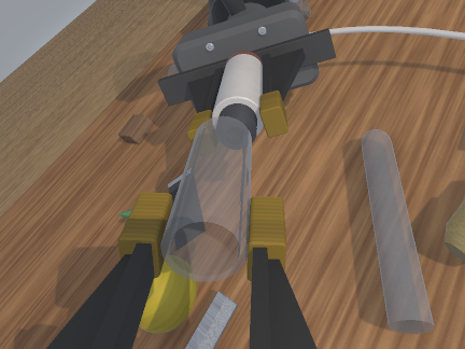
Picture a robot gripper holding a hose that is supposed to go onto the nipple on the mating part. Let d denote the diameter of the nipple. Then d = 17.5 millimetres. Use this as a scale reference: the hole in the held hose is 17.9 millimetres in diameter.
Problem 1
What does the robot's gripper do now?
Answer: Shift the hose 4.5 mm to the right and 3.2 mm away from the viewer. Then slide it straight on.
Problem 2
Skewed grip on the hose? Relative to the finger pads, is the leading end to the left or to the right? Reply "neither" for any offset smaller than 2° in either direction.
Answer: neither
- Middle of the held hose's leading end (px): (223,141)
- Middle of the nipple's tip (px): (235,135)
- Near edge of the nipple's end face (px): (238,121)
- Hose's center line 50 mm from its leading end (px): (206,241)
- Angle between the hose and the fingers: 2°
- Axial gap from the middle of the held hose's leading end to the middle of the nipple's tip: 10.2 mm
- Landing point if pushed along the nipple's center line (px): (226,127)
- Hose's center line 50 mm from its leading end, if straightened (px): (203,245)
